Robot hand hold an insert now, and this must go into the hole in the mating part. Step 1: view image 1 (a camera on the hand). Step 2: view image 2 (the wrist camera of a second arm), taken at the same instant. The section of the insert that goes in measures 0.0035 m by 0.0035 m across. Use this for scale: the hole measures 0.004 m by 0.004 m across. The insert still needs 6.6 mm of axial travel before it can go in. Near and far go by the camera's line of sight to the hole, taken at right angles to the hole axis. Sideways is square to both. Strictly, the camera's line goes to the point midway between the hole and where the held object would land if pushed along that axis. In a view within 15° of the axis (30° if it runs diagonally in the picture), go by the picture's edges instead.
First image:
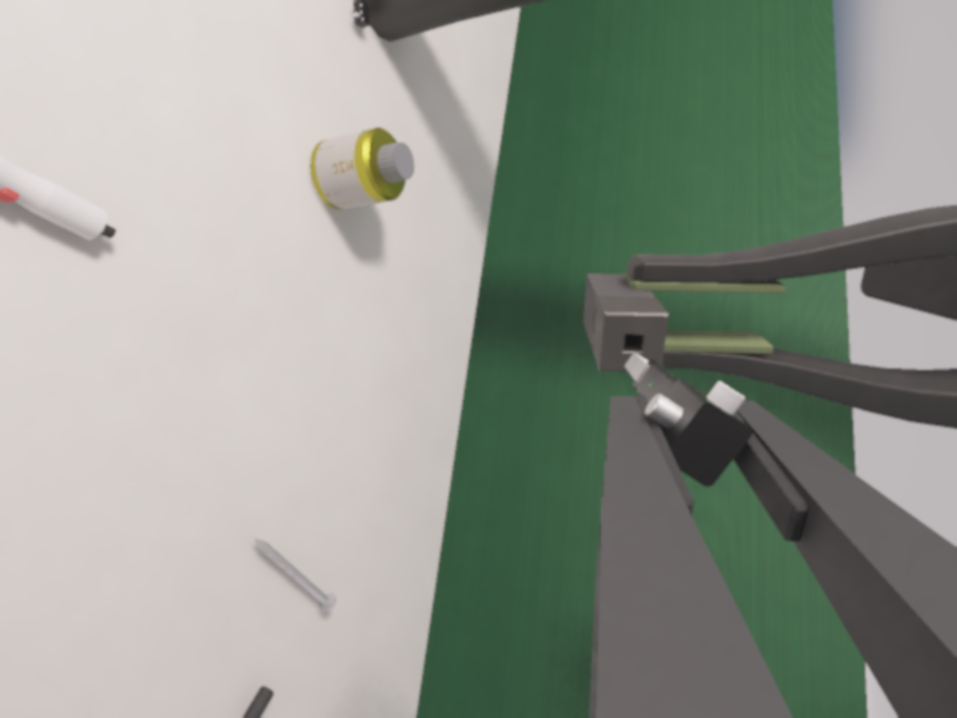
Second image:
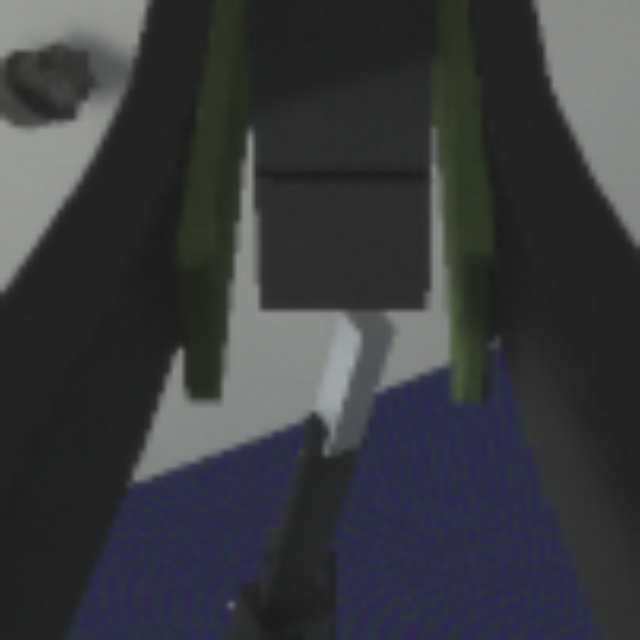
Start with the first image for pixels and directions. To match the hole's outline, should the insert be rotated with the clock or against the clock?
against

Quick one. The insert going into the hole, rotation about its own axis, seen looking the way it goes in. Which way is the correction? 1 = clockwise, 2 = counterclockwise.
2

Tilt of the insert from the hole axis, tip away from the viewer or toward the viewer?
Away

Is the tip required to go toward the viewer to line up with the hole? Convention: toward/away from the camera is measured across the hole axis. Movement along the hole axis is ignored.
Yes

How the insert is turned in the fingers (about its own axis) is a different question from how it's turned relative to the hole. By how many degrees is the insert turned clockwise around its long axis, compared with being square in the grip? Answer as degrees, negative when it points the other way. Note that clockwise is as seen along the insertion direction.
31

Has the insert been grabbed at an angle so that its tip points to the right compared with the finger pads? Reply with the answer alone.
Yes
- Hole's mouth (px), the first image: (633, 343)
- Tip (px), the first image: (636, 363)
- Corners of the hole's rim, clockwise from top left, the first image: (625, 334), (643, 335), (641, 352), (623, 351)
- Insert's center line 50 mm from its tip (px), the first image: (696, 432)
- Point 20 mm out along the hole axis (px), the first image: (652, 379)
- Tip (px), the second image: (369, 319)
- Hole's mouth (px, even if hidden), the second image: (344, 262)
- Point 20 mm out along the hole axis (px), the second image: (345, 430)
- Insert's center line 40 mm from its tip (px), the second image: (288, 590)
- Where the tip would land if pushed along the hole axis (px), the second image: (369, 259)
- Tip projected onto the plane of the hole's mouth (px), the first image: (630, 352)

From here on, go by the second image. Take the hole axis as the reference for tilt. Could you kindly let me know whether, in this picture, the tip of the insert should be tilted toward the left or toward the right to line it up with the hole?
The tip should be tilted toward the left.

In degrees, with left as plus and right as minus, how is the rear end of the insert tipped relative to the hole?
+12°
